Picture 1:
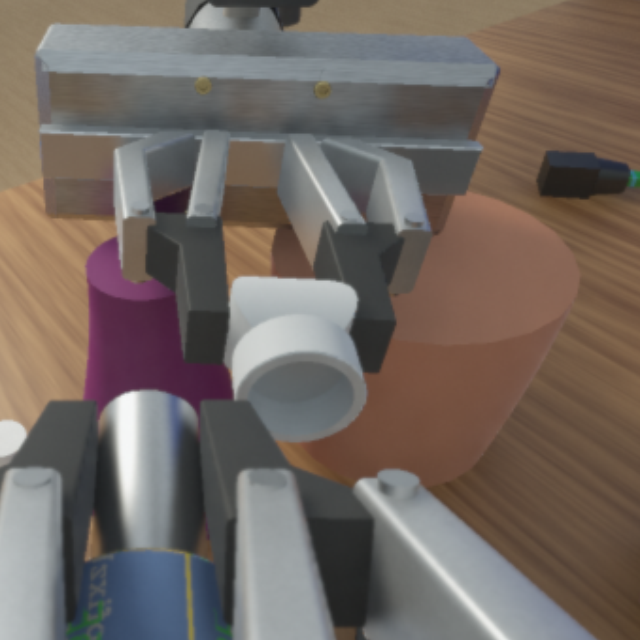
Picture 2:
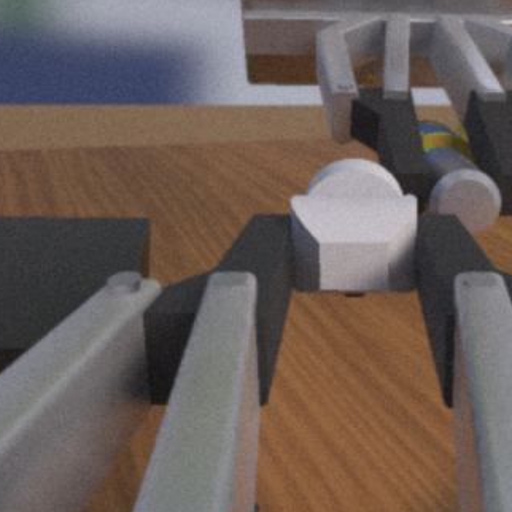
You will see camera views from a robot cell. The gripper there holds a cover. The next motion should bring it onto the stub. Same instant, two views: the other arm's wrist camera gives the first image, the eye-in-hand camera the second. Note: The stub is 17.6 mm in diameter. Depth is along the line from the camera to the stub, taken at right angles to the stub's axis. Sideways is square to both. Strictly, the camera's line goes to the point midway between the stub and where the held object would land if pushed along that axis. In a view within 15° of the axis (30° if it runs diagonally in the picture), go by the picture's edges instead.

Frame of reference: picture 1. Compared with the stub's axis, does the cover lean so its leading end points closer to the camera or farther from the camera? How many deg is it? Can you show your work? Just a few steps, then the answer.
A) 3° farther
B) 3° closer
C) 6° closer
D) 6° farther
Leading end at (300, 400)
30 mm back along its center line: (281, 301)
If it were straight, that would be at (276, 296)
The difference has a component of 5.8 px farther from the camera
At about 3.54 px/mm, that's 5.8 / 3.54 = 1.6 mm
Its tail end leans asin(1.6 / 30) = 3° that way, so its leading end points closer to the camera
Answer: B
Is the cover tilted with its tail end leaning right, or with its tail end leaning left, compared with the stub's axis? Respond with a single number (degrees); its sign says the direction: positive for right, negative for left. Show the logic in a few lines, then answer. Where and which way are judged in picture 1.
Leading end at (300, 400)
30 mm back along its center line: (281, 301)
If it were straight, that would be at (276, 296)
The difference has a component of 5.3 px right
At about 4.74 px/mm, that's 5.3 / 4.74 = 1.1 mm
Its tail end leans asin(1.1 / 30) = 2° that way, so its leading end points left
Answer: +2
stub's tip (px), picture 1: (148, 415)
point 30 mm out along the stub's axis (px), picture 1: (148, 308)
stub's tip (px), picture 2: (466, 206)
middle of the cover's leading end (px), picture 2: (353, 206)
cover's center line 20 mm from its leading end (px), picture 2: (353, 240)
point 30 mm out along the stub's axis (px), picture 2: (506, 252)
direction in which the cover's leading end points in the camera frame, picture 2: [0.04, -0.21, 0.98]
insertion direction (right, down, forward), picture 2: [-0.01, -0.16, 0.99]
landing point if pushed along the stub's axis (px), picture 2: (352, 202)
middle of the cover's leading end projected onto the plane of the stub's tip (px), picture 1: (303, 414)
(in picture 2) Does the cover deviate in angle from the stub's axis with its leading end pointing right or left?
right
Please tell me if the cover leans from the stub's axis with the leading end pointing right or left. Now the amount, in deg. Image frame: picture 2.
4° right
